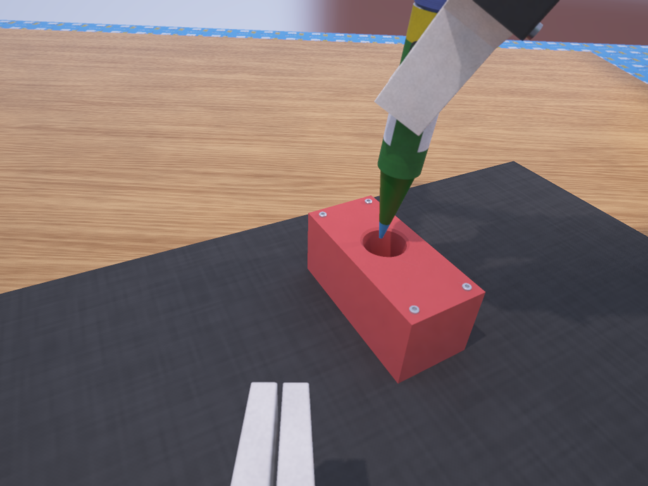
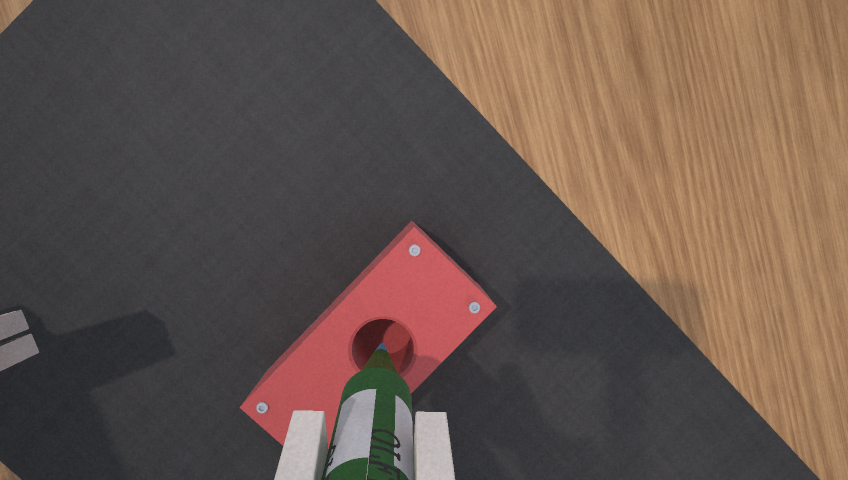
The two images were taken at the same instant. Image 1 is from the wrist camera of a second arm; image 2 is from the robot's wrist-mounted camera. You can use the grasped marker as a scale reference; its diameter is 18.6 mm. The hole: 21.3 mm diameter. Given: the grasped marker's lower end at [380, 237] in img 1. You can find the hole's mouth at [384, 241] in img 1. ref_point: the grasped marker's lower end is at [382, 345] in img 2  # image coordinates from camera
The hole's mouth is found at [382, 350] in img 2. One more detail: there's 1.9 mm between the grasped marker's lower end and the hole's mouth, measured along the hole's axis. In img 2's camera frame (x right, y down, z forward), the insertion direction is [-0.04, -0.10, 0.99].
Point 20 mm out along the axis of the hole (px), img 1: [390, 206]
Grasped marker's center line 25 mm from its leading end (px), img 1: [392, 193]
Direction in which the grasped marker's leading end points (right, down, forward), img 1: [-0.12, 0.76, 0.63]
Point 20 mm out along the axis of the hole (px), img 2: [380, 370]
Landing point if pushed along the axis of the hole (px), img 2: [382, 344]
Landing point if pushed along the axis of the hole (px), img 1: [380, 240]

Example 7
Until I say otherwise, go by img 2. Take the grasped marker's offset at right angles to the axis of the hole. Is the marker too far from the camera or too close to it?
Too close to the camera, by 2.1 mm.

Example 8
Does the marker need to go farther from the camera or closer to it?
Farther from the camera, by 2.1 mm.

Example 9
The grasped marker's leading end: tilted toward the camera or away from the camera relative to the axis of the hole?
Toward

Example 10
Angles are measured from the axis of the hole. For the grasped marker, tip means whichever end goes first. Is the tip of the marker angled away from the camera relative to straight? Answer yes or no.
no
